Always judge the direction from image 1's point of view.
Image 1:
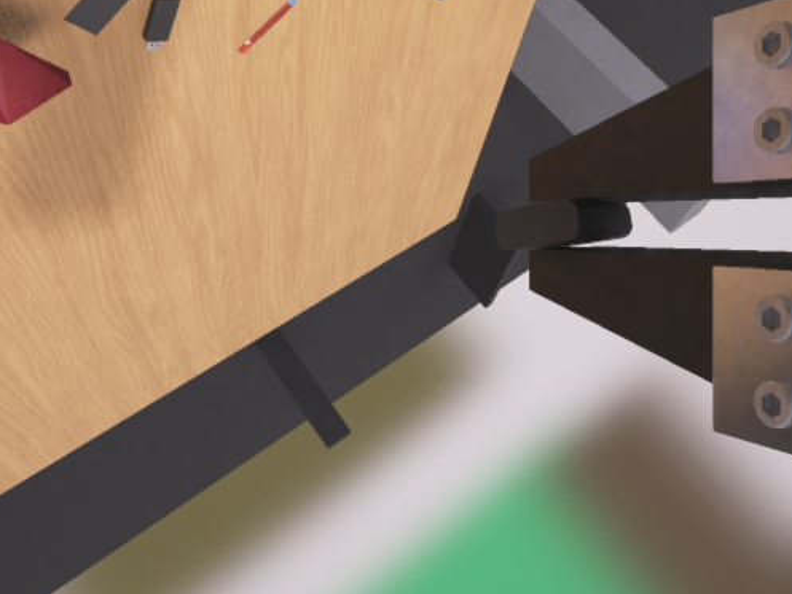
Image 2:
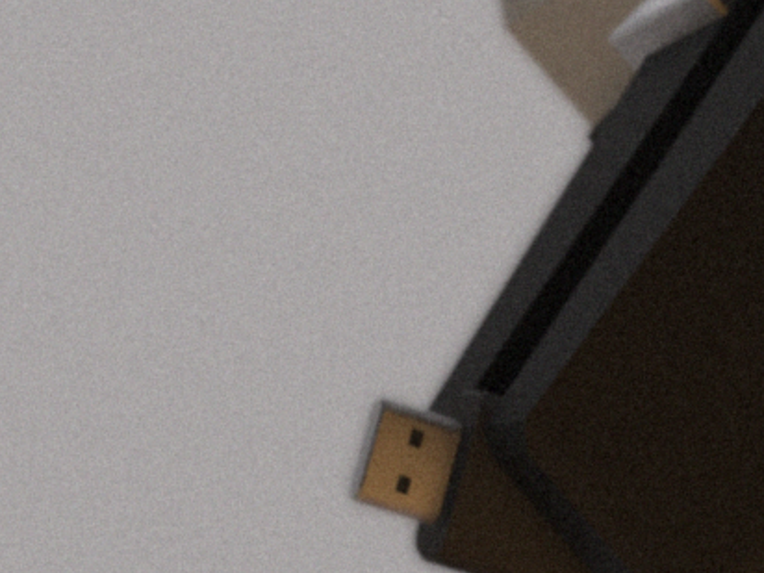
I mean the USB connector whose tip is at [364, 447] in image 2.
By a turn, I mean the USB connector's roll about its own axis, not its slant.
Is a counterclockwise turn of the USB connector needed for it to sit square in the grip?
No

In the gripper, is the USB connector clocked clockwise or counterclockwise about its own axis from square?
Counterclockwise
